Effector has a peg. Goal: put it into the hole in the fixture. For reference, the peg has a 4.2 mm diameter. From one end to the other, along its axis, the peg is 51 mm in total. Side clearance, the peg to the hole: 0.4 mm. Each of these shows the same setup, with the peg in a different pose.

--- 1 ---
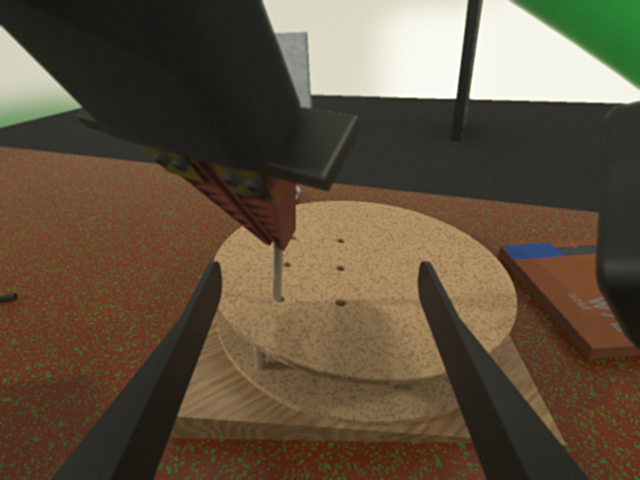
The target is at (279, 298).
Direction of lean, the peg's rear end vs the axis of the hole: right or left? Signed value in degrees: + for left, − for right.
-2
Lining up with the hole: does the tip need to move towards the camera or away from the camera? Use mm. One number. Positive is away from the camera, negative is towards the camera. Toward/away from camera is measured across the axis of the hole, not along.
+4.5
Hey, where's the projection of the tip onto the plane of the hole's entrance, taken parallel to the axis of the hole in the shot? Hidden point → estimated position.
(277, 304)
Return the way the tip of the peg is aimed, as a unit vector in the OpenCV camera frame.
[-0.08, 0.85, 0.52]

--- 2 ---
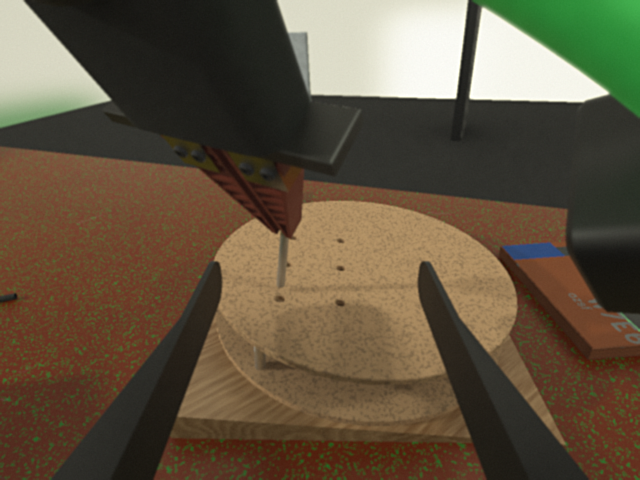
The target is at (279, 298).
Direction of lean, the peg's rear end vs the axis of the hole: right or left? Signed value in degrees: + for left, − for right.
-4
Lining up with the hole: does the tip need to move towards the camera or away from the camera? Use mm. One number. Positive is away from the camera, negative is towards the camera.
-6.4
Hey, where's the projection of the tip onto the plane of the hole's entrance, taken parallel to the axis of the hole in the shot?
(280, 290)
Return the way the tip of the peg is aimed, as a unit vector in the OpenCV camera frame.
[-0.12, 0.86, 0.49]

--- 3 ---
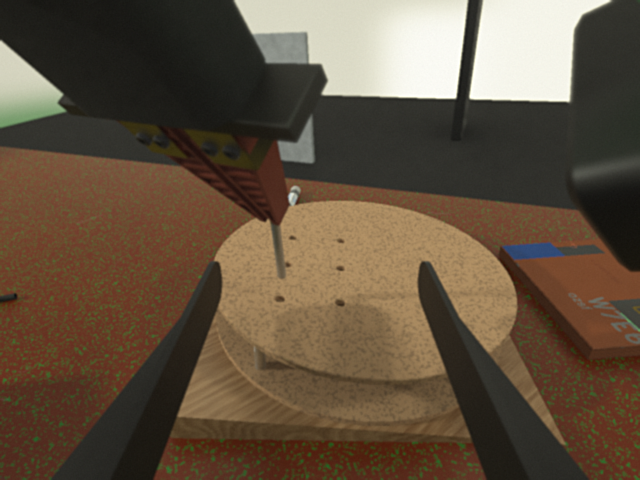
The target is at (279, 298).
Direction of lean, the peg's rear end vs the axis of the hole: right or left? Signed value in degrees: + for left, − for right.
+6
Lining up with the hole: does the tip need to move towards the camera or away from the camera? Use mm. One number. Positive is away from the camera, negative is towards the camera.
+0.5
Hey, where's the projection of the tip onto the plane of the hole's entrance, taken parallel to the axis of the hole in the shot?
(282, 298)
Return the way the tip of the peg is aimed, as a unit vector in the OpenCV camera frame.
[0.05, 0.85, 0.52]

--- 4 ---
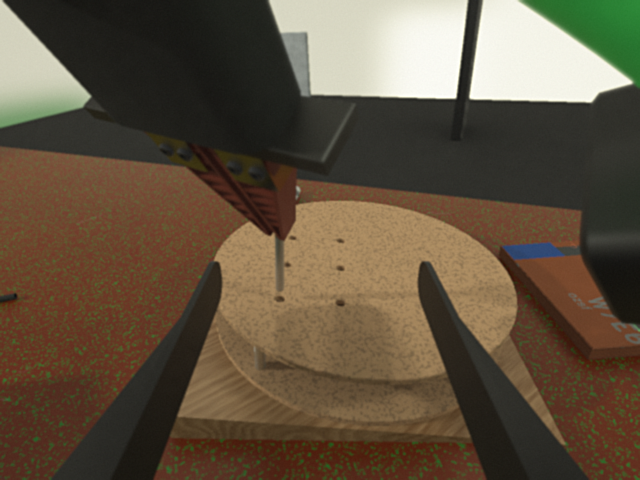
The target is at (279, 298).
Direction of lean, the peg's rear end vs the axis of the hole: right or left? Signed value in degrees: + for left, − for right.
0
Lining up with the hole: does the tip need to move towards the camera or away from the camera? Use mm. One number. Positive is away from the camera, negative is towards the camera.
0.0
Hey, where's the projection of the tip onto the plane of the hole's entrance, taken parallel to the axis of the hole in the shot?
(279, 298)
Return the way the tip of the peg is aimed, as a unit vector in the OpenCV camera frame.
[-0.05, 0.86, 0.51]

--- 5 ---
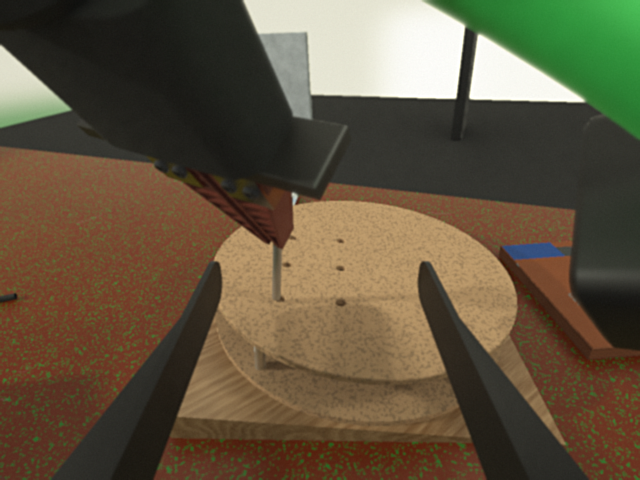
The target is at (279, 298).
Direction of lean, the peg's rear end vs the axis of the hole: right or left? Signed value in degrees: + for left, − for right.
-2
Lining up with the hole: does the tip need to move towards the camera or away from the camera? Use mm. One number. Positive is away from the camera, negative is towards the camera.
+2.8
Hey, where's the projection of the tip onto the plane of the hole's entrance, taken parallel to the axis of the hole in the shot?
(276, 302)
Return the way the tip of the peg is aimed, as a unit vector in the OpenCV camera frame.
[-0.07, 0.88, 0.46]

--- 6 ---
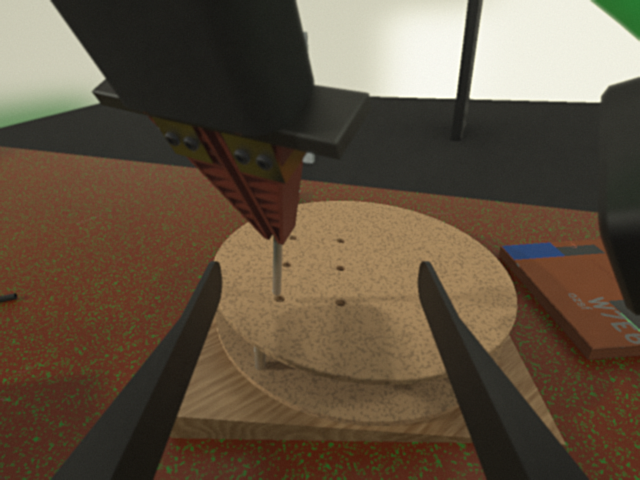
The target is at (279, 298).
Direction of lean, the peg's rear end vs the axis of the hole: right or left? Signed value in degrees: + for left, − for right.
-2
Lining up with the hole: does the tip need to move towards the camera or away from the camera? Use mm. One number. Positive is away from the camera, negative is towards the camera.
+2.1
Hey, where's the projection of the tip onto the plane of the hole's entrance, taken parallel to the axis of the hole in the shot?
(276, 301)
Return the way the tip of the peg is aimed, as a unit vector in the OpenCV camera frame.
[-0.08, 0.85, 0.52]

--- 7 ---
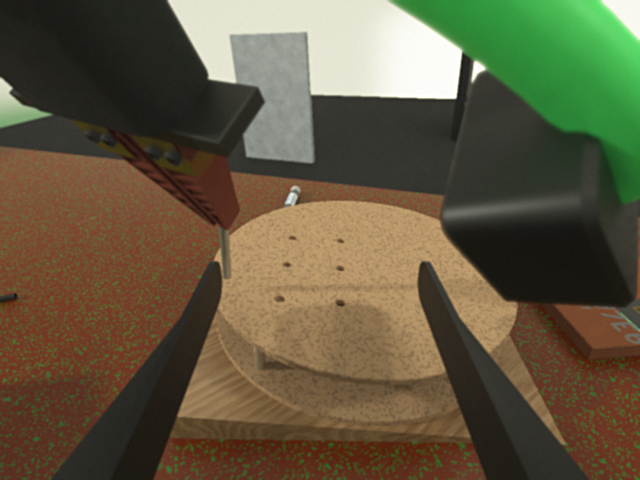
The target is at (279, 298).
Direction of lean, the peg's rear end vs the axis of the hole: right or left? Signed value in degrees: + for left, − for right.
-1
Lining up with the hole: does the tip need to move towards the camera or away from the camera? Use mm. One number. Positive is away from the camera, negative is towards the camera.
-9.3
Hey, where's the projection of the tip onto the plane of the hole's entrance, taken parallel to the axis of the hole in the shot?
(228, 289)
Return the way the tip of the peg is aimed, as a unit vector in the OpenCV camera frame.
[-0.07, 0.83, 0.56]
